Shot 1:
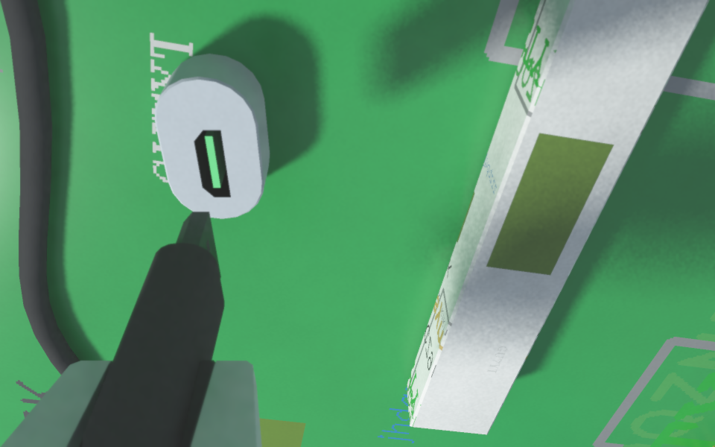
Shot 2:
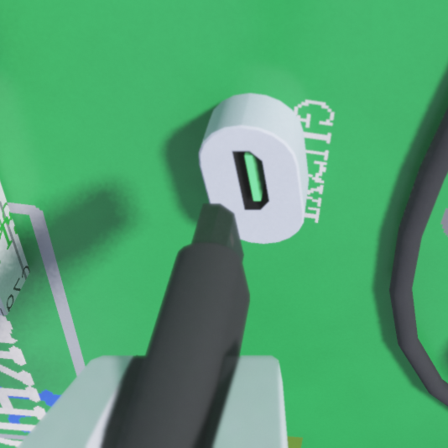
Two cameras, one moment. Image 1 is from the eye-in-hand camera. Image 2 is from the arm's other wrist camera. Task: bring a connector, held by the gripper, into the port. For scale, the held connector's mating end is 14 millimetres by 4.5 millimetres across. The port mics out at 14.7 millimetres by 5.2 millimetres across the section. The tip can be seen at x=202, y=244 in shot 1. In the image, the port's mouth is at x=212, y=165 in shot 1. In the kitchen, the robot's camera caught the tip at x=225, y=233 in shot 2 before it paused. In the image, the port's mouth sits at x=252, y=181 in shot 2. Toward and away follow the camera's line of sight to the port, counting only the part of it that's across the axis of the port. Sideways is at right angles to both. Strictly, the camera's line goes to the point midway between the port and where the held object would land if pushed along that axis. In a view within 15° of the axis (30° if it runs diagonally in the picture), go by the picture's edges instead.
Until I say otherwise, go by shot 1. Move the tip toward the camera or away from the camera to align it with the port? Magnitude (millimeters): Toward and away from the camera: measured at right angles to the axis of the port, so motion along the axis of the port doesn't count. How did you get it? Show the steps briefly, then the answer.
Shot 1: tip at x=202, y=244, port at x=212, y=165
Shot 2: tip at x=225, y=233, port at x=252, y=181
Let g be the gap along the axis, d the offset away from shot 1's camera, and s the offset to the right in shot 1
s ≈ 2.6 mm
In shot 1 it looks 13.0 mm out along the axis: 0.57 g + 0.82 d - 0.02 s = 13.0
In shot 2 it looks 9.2 mm out along the axis: 0.68 g - 0.73 d - 0.06 s = 9.2
Solving: g = 17.7 mm, d = 3.6 mm
Final answer: toward, 3.6 mm
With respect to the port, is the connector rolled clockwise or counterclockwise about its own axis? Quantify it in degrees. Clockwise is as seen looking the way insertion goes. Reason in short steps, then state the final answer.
Across its tip, its midline runs from x=188, y=244 to x=215, y=244
Matched to the port, that would run from x=188, y=244 to x=215, y=244
So it's rolled about 0°
Final answer: 0°
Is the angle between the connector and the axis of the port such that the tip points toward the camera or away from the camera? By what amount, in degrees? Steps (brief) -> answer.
Tip at x=202, y=244
30 mm back along its center line: x=156, y=392
If it were straight, that would be at x=156, y=392
The difference has a component of 0.0 px away from the camera
At about 4.78 px/mm, that's 0.0 / 4.78 = 0.0 mm
Its rear end leans asin(0.0 / 30) = 0° that way
Final answer: 0°
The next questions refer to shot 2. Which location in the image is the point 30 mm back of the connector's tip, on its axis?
x=184, y=402
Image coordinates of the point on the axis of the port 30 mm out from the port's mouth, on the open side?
x=223, y=311
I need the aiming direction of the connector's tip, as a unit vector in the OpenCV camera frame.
[0.00, -0.70, 0.71]
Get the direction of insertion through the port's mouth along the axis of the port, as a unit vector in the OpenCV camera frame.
[0.00, -0.70, 0.71]
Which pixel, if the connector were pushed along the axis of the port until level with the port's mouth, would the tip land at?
x=243, y=163
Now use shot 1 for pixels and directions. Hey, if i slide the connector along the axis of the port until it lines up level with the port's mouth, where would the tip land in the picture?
x=220, y=184
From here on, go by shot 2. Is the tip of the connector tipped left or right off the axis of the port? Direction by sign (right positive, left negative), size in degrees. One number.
0
